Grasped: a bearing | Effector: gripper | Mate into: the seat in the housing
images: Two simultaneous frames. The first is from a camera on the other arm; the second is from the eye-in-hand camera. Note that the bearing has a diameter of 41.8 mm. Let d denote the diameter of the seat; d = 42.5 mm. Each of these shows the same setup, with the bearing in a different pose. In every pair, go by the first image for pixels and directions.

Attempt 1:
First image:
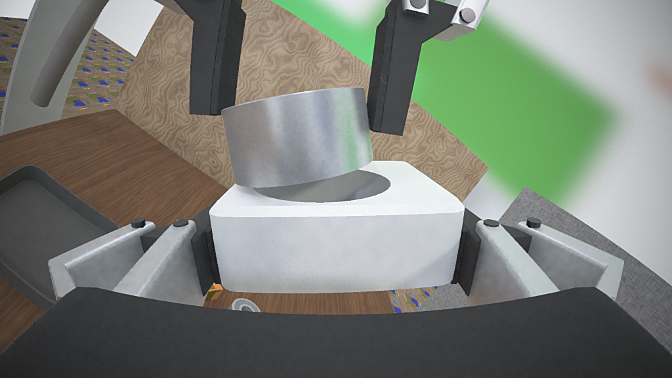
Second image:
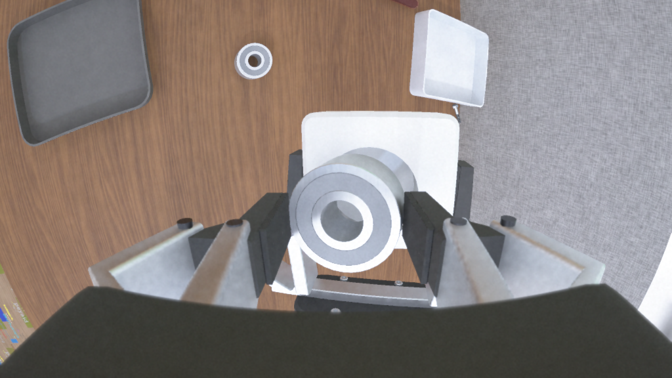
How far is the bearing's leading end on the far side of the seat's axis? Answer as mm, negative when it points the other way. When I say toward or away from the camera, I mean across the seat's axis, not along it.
-1.6
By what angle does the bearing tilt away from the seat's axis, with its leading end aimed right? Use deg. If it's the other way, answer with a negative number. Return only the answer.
8
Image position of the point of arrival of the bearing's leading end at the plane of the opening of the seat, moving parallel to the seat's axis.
x=303, y=182
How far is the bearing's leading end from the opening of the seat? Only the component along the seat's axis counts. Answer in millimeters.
5.0 mm

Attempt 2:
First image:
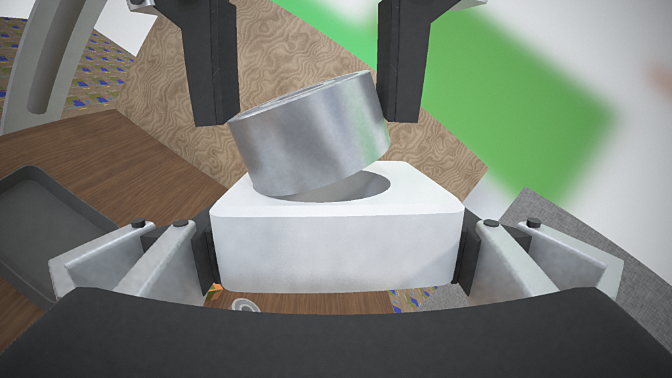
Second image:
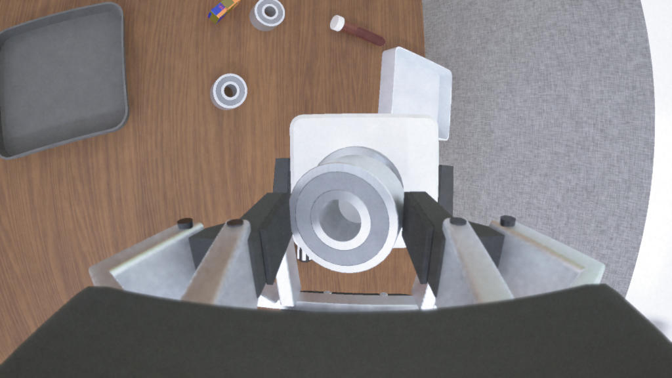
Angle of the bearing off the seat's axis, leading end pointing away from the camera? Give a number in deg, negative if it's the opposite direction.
7
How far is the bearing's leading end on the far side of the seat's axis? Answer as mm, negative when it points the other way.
-3.3
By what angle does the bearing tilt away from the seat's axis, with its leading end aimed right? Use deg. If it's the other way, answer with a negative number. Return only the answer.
19
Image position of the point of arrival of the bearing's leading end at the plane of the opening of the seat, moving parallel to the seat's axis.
x=321, y=183
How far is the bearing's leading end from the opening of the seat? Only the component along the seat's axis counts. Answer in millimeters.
7.2 mm

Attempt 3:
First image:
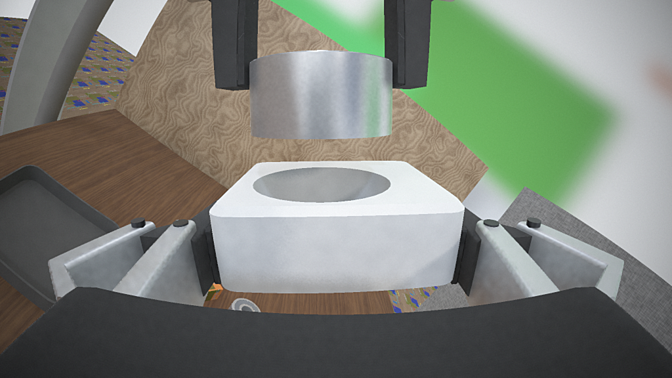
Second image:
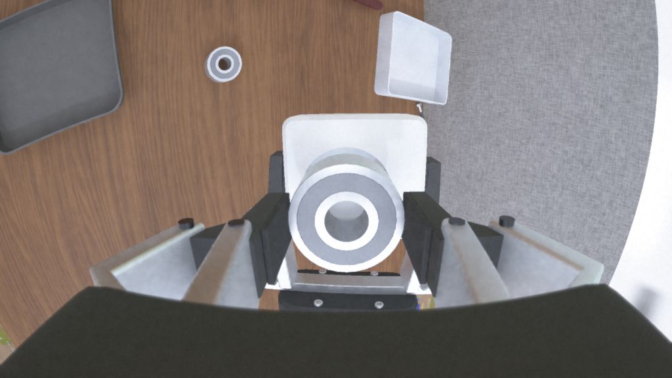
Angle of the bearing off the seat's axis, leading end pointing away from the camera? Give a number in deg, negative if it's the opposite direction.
0
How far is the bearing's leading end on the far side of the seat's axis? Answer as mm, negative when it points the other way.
0.0
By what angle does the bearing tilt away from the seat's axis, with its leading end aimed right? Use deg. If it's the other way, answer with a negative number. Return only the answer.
0
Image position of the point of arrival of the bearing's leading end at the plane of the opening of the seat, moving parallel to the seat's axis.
x=321, y=181
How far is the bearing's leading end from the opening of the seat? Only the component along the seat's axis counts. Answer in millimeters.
15.2 mm
